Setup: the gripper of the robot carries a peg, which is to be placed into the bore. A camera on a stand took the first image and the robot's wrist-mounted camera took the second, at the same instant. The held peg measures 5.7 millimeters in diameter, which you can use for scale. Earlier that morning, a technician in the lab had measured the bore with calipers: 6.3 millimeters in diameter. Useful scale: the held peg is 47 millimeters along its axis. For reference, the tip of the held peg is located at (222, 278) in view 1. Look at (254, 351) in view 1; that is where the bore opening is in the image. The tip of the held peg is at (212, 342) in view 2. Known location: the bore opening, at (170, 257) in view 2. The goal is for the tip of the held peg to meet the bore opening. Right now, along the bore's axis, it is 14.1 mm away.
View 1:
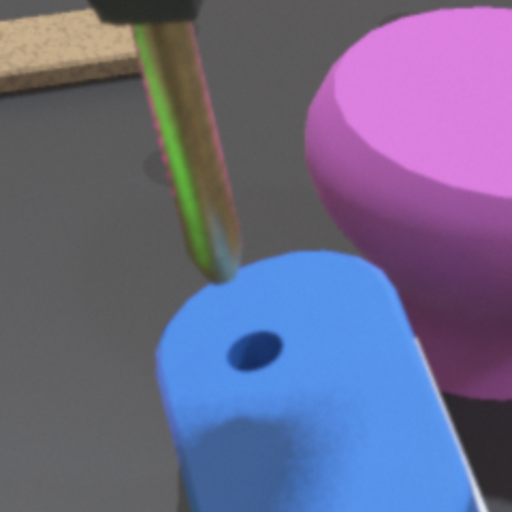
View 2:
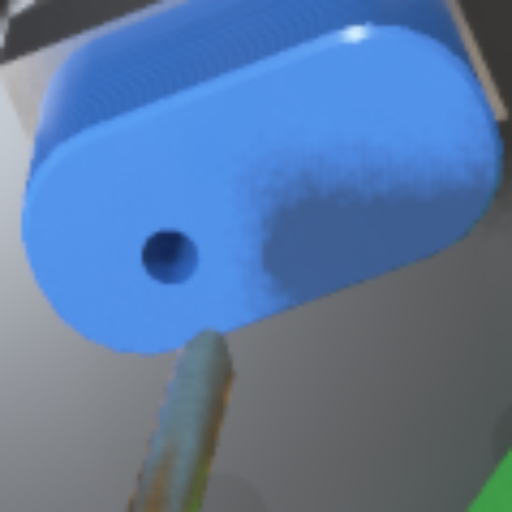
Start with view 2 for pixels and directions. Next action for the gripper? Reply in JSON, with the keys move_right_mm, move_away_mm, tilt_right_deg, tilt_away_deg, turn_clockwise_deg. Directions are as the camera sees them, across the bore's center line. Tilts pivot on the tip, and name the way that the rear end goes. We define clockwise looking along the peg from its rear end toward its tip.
{"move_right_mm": -4.3, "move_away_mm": 1.8, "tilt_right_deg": 13, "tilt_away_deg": 2, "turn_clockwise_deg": 0}
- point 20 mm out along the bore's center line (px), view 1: (197, 207)
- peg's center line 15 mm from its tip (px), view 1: (189, 141)
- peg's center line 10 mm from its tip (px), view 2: (189, 421)
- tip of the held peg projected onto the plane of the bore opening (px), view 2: (209, 243)
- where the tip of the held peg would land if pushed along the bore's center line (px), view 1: (262, 378)

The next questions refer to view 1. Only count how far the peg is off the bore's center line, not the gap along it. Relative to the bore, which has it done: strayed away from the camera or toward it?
toward
